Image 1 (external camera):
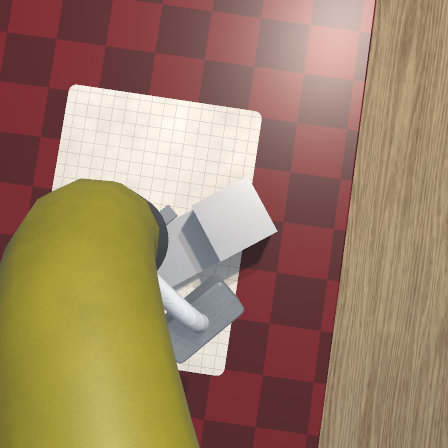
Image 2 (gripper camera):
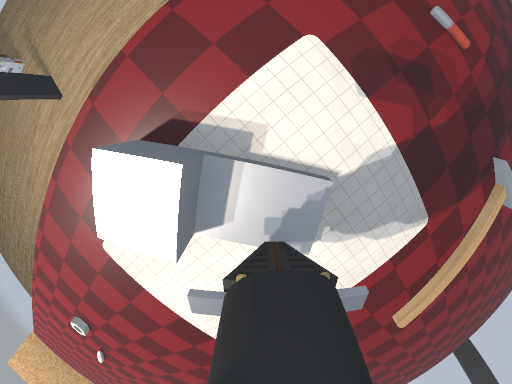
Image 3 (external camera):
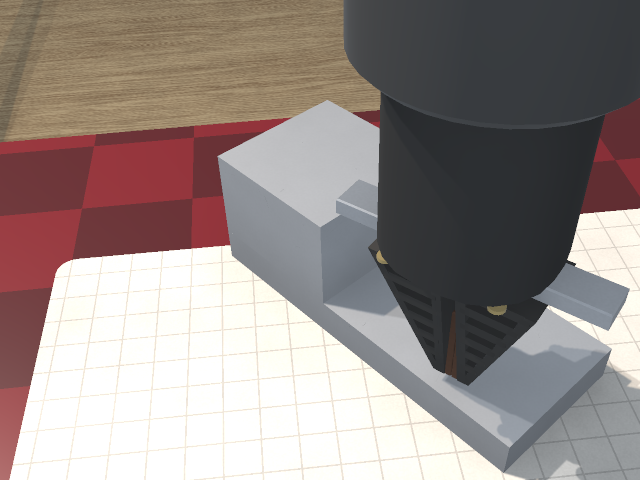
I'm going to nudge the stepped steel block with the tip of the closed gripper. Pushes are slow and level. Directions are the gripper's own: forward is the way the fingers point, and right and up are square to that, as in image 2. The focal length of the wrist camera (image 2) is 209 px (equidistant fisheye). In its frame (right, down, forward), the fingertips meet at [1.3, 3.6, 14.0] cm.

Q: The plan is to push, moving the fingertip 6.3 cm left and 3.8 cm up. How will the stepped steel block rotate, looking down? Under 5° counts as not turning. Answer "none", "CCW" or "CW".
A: none

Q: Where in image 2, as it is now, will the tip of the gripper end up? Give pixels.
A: [179, 191]

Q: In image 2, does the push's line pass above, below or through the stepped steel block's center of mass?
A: Through it
